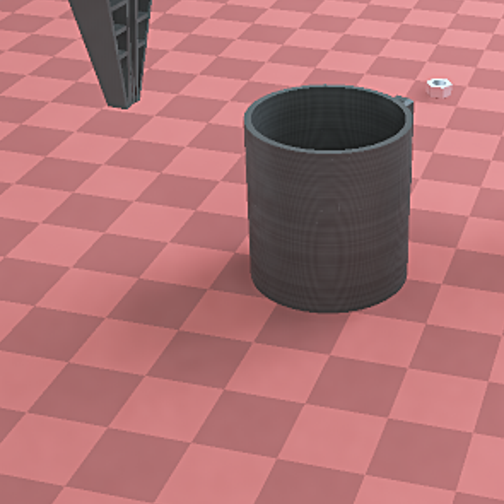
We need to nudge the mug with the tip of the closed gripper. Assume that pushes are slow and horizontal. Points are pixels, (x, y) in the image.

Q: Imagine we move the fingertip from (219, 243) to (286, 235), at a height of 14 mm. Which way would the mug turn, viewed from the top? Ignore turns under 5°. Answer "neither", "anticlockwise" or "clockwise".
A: clockwise
